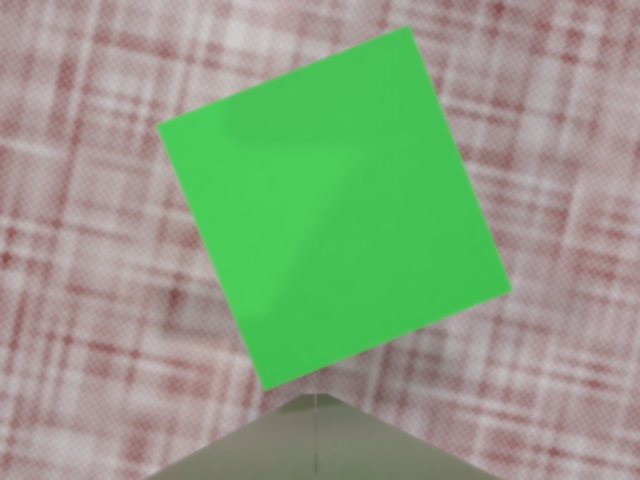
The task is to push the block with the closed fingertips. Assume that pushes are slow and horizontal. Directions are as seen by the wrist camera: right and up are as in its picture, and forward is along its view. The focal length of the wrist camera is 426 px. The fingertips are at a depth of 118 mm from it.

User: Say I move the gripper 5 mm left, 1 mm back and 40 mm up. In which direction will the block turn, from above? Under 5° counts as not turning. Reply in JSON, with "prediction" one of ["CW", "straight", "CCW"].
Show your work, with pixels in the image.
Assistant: The push goes from (315, 420) to (296, 275).
In the image, it goes mostly up.
The center of mass is at (330, 214).
The push's line passes left of the center of mass.
Pushing up, left of the center of mass, turns it clockwise.
Answer: {"prediction": "CW"}

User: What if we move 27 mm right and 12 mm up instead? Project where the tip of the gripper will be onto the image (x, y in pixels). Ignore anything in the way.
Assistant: (412, 378)

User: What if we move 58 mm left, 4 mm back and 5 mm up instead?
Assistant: (99, 408)
